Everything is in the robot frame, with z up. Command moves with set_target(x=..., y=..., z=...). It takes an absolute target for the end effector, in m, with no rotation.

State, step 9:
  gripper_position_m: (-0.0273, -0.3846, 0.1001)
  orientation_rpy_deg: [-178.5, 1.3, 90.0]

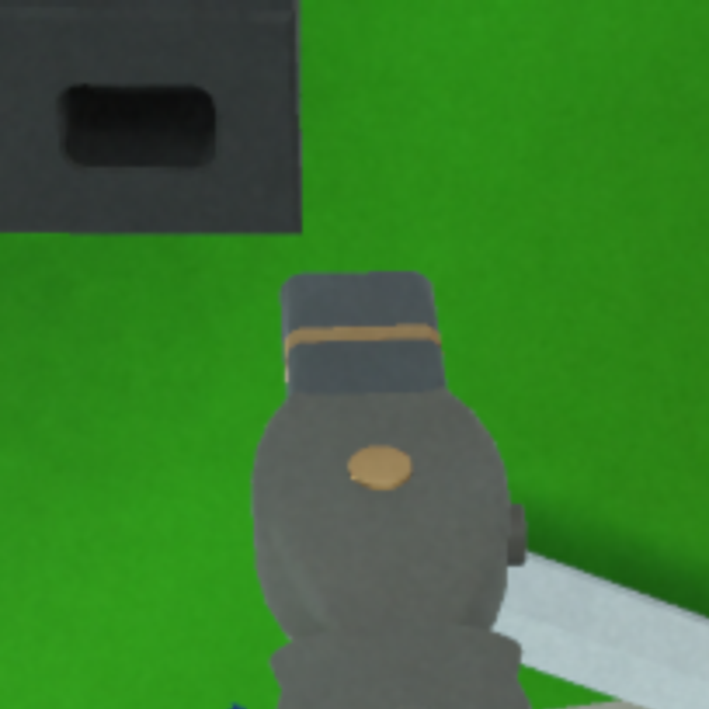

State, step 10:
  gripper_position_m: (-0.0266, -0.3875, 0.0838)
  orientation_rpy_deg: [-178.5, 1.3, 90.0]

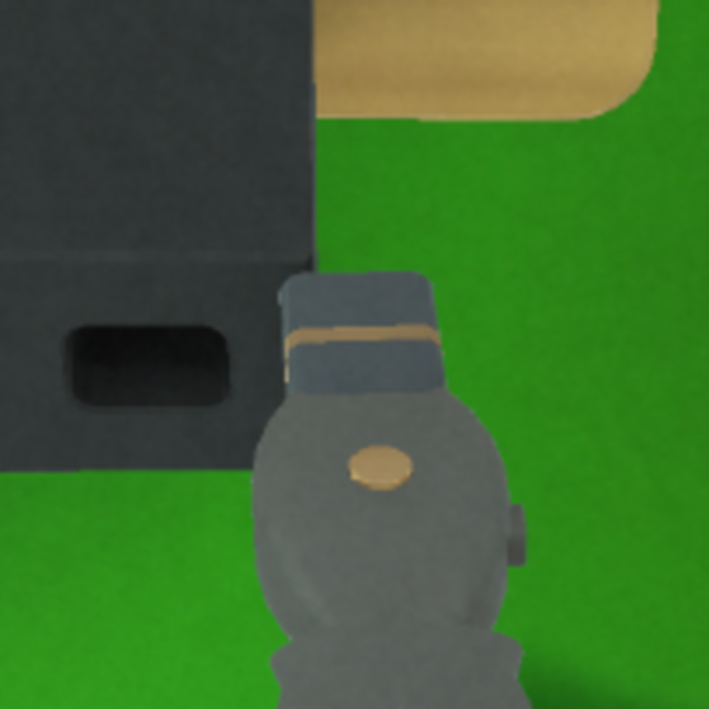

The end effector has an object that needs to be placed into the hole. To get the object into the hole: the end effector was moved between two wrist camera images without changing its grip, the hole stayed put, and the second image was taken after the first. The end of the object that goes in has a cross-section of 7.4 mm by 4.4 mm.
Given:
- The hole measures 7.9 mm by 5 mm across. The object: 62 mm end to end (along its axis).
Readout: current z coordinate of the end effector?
0.0838 m
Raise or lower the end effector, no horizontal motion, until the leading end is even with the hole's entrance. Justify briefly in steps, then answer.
Now at (-0.0266, -0.3875, 0.0838)
Move by (0.0000, 0.0000, -0.0004)
x: -0.0266 + 0.0000 = -0.0266
y: -0.3875 + 0.0000 = -0.3875
z: 0.0838 - 0.0004 = 0.0834
So: set_target(x=-0.0266, y=-0.3875, z=0.0834)
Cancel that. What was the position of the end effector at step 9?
(-0.0273, -0.3846, 0.1001)
